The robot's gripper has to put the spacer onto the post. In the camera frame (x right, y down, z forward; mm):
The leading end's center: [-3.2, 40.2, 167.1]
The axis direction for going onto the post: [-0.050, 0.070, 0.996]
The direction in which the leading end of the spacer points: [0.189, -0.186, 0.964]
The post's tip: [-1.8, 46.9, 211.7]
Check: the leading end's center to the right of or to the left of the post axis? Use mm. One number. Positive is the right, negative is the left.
-3.6

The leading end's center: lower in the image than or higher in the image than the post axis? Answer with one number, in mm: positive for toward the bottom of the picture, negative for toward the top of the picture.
-3.5

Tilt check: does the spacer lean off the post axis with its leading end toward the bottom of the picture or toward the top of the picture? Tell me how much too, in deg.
Up, 14.7°

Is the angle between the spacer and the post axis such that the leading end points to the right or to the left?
Right
